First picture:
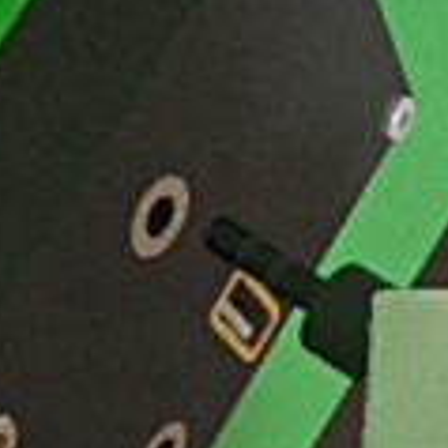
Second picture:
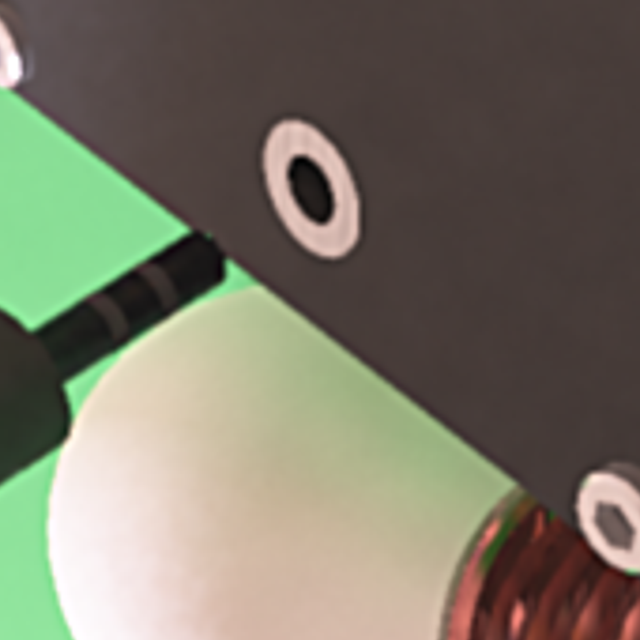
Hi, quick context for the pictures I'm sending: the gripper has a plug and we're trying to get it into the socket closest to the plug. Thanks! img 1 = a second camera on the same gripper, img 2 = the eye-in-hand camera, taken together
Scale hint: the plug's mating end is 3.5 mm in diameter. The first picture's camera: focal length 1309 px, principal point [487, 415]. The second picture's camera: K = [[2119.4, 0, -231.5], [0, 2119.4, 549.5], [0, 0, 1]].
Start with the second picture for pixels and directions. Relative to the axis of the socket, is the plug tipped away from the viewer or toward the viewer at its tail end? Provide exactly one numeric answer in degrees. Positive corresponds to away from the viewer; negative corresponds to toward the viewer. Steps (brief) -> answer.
If it were straight, the plug would be seen about 61° from end-on
It's seen about 58° from end-on
Its tail end leans 61 - 58 = 3° toward the viewer, so its tip points away from the viewer
Answer: -3
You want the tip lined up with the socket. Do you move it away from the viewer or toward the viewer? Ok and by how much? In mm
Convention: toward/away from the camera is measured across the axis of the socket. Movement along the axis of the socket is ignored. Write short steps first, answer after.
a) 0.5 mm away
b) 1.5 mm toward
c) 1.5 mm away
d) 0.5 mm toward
The second picture: tip at [212, 253], socket at [311, 189]
The first picture: tip at [212, 230], socket at [160, 216]
Let g be the gap along the axis, d the offset away from the second picture's camera, and s the offset downward in the second picture
s ≈ 0.8 mm
In the second picture it looks 6.2 mm out along the axis: 0.85 g + 0.52 d = 6.2
In the first picture it looks -0.9 mm across the axis (down is positive): -0.86 d + 0.51 s = -0.9
Solving: g = 6.4 mm, d = 1.5 mm
Answer: b
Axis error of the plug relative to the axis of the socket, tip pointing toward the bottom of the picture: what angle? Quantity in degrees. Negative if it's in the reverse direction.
-6
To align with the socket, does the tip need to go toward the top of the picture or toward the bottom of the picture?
up
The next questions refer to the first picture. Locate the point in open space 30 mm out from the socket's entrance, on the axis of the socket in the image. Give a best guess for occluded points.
[442, 351]
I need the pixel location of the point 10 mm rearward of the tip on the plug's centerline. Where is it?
[298, 284]
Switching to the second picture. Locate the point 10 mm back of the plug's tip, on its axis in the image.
[74, 340]
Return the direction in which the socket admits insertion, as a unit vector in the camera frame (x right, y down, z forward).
[0.87, -0.42, 0.25]
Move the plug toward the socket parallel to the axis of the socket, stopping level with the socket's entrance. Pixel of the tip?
[304, 210]
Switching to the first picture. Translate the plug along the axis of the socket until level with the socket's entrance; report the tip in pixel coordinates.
[156, 203]
